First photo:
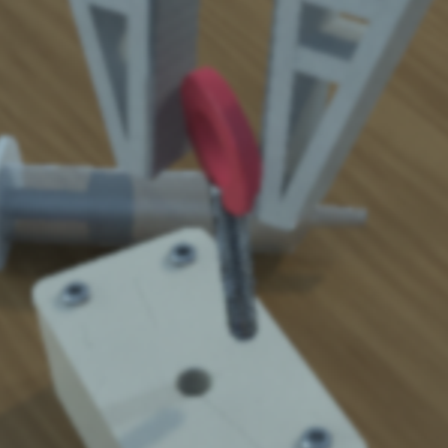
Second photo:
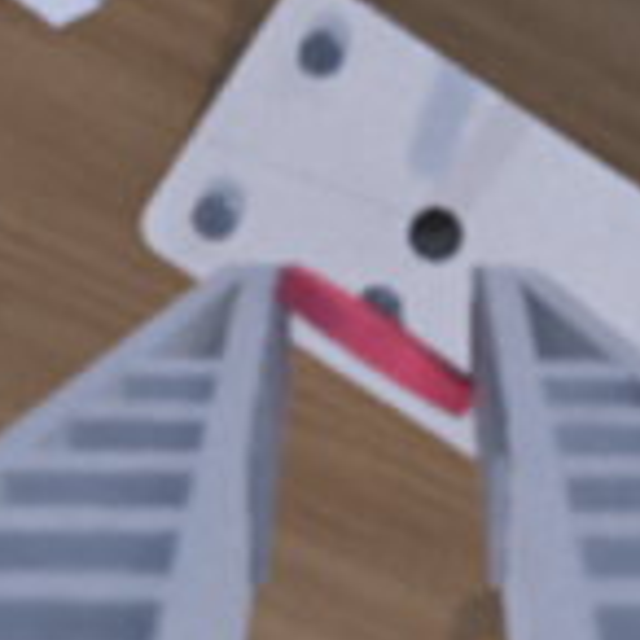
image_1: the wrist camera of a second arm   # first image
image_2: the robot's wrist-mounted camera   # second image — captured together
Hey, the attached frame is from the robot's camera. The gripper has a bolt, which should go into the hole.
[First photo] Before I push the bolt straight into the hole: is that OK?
Not yet. Tilt the bolt's back end 3 deg right and 5 deg away from the camera, pivoting on its leading end. Move the bolt 7.0 mm left and 1.8 mm toward the camera. Then push it straight in.
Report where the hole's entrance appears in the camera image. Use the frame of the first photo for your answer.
(193, 382)
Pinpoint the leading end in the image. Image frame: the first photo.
(243, 331)
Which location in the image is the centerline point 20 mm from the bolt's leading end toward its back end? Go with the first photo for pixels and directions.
(230, 222)
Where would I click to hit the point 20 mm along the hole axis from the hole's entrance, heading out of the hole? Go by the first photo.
(183, 271)
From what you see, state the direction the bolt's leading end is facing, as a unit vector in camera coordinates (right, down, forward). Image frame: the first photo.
[0.05, 0.49, 0.87]
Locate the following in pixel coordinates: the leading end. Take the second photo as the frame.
(378, 307)
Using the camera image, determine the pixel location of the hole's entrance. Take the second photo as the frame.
(435, 234)
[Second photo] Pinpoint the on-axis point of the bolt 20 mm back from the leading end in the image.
(378, 325)
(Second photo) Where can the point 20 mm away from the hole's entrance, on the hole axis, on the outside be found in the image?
(443, 269)
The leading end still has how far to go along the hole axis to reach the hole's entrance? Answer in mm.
7.4 mm
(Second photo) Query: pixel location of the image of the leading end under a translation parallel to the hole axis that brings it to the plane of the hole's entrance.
(378, 292)
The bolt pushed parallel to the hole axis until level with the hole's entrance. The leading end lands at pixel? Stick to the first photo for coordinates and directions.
(244, 369)
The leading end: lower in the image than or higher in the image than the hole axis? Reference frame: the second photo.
Lower
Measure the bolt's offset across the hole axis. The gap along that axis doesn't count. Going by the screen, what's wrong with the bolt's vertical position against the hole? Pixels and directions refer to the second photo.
It's low
